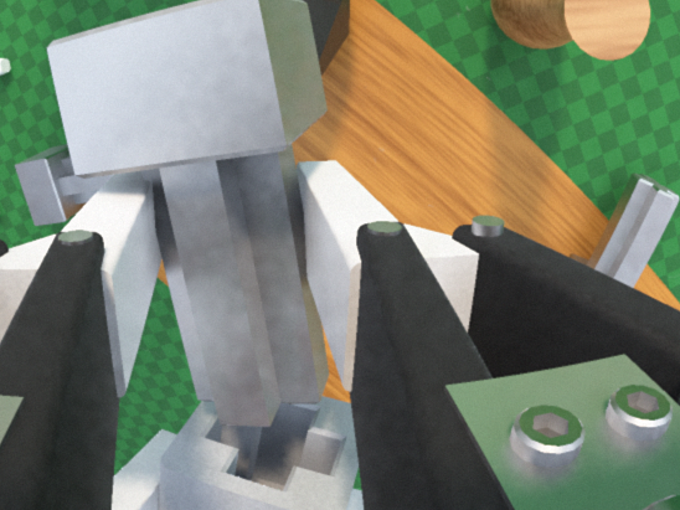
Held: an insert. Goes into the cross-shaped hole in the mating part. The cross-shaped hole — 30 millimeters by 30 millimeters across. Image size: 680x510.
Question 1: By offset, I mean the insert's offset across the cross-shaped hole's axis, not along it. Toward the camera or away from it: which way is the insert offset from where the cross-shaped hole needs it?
Away
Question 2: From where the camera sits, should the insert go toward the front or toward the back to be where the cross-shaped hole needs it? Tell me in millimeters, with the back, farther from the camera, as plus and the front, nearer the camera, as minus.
-1.1 mm
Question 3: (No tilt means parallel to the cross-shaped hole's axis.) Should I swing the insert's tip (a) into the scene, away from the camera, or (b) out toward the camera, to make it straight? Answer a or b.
a
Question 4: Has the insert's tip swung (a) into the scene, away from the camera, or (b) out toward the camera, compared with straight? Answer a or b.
b
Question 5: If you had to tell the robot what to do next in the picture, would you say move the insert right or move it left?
I'd say move it right.
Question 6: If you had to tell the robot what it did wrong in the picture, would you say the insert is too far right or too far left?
I'd say it's too far left.
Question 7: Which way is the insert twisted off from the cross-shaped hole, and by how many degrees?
Counterclockwise, 1.8°
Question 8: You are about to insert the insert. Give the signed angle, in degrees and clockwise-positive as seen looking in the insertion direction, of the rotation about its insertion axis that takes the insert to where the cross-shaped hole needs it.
+1.8°
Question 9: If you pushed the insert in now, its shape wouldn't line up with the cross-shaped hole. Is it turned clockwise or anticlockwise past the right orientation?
It's turned anticlockwise past it.
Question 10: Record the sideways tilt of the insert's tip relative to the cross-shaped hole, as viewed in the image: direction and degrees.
Right, 17.6°
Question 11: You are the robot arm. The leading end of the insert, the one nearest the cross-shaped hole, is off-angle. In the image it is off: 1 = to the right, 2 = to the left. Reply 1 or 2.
1
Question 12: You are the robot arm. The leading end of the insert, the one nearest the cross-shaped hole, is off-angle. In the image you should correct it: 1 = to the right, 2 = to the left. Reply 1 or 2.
2
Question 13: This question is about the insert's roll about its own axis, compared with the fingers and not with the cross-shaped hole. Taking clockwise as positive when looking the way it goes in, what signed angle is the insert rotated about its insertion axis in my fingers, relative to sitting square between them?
19.6°
